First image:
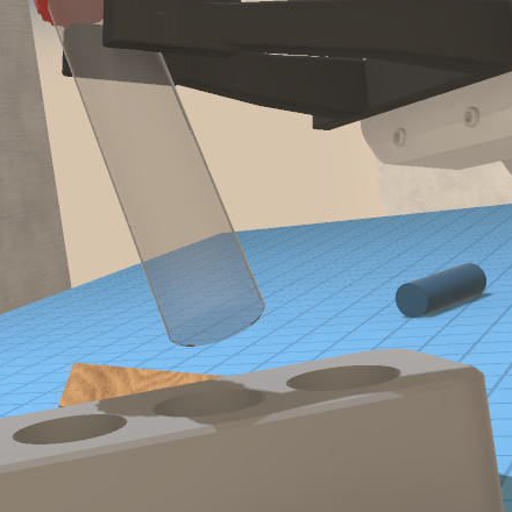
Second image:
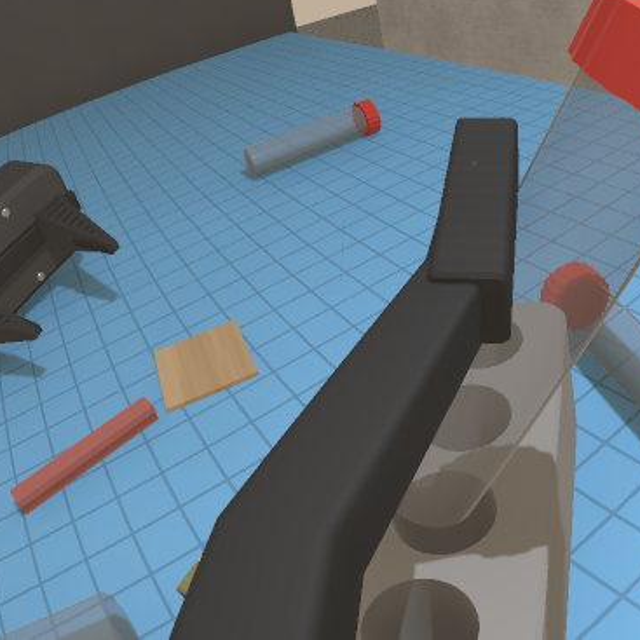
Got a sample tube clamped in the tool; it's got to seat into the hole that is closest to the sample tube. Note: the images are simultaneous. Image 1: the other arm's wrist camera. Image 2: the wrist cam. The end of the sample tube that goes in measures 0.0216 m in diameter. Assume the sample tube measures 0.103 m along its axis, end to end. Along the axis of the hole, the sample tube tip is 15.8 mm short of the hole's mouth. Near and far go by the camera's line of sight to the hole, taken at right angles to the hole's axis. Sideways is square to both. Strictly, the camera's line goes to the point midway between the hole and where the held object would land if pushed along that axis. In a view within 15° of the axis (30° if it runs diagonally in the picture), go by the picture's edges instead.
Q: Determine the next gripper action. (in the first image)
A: Tilt the sample tube's top 11.8 degrees right and 28.9 degrees towards the camera, pivoting on its tip. Shift the sample tube 4.5 mm left and 1.4 mm towards the camera. Then guide it straight in.

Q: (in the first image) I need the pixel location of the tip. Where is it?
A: (218, 325)

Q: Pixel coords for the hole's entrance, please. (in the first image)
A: (208, 402)

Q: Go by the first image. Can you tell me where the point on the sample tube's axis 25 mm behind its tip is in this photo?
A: (179, 226)

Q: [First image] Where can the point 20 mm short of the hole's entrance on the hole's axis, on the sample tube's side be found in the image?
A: (194, 310)

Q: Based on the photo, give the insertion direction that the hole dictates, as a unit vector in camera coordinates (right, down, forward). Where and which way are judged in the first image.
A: [0.15, 0.99, 0.01]

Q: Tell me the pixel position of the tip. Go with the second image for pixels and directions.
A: (425, 486)

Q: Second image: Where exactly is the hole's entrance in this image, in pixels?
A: (444, 511)

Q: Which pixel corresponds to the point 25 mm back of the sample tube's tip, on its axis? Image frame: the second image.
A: (468, 414)

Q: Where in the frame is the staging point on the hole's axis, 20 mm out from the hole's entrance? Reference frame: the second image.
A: (425, 456)

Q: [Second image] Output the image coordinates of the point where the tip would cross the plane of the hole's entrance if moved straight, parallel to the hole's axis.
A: (440, 527)

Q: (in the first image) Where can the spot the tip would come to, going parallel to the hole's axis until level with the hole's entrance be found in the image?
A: (229, 398)

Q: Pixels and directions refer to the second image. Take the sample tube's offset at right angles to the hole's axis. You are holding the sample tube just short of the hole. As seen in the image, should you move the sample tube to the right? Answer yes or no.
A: Yes

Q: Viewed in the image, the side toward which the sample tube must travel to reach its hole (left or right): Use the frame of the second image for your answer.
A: Right
